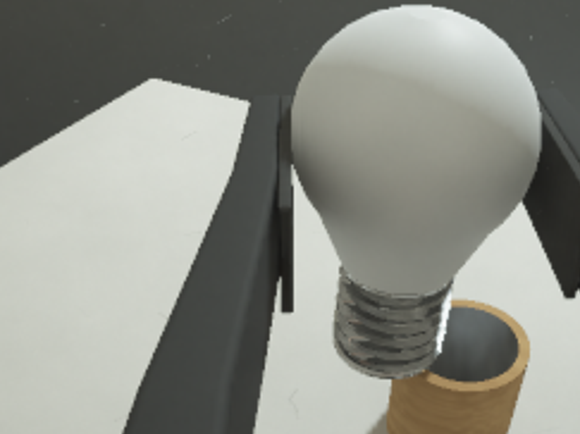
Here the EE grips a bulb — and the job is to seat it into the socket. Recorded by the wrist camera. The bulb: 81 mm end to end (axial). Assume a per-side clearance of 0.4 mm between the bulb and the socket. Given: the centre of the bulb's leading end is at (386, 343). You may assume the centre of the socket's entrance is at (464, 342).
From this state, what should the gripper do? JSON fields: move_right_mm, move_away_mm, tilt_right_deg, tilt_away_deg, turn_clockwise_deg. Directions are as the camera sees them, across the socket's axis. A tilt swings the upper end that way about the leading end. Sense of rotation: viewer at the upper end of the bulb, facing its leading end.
{"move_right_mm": 18.4, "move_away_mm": 5.8, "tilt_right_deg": -2, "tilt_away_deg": -1, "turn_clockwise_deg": 0}

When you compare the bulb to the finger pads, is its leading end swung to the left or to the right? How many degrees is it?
Left, 3°
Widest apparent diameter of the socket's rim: 110 px
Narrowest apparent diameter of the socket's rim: 75 px
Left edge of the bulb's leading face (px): (336, 335)
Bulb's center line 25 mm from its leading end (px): (398, 260)
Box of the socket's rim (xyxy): [408, 306, 518, 382]
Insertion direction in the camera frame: [0.01, 0.91, 0.40]
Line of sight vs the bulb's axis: 47°
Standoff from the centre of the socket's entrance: 1.8 mm
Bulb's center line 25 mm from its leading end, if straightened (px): (395, 260)
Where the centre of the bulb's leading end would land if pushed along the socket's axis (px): (385, 349)
